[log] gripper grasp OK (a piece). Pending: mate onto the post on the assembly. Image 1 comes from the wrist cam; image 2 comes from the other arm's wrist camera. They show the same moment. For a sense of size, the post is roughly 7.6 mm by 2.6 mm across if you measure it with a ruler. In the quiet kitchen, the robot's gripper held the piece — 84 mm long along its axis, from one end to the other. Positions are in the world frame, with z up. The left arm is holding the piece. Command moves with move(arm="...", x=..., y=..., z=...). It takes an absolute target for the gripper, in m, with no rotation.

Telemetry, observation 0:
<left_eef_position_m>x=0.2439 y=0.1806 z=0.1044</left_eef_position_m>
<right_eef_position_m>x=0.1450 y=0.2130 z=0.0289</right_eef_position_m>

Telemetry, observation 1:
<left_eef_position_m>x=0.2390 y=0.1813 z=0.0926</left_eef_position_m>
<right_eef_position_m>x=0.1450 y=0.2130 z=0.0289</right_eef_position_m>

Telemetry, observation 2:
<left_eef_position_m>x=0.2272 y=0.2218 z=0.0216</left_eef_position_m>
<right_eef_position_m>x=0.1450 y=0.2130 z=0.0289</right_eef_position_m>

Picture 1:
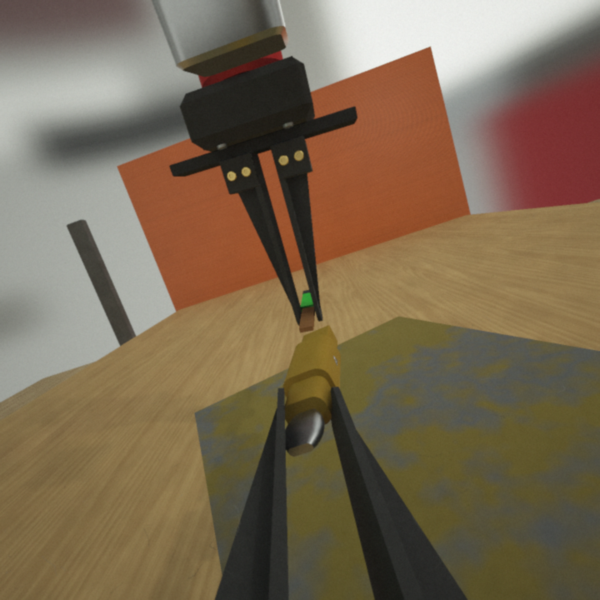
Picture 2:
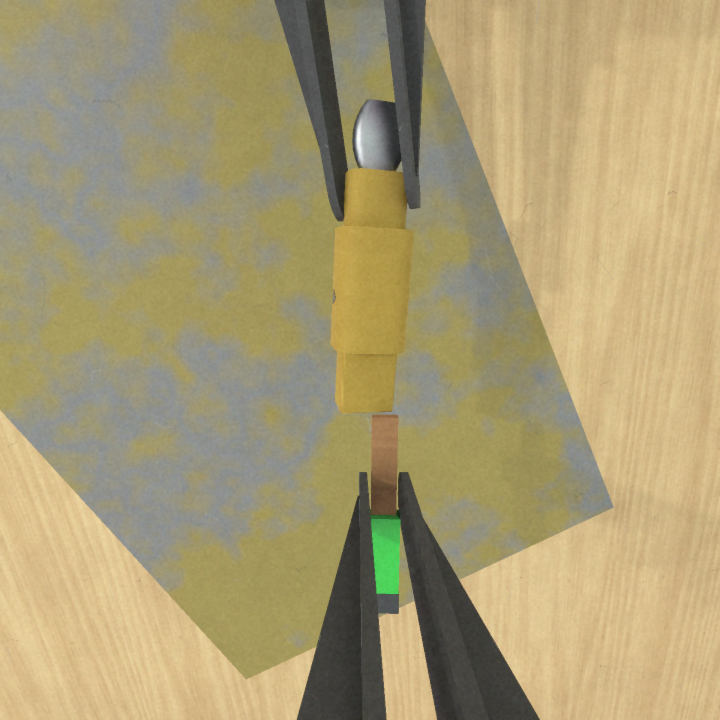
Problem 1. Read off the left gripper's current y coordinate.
0.2218 m
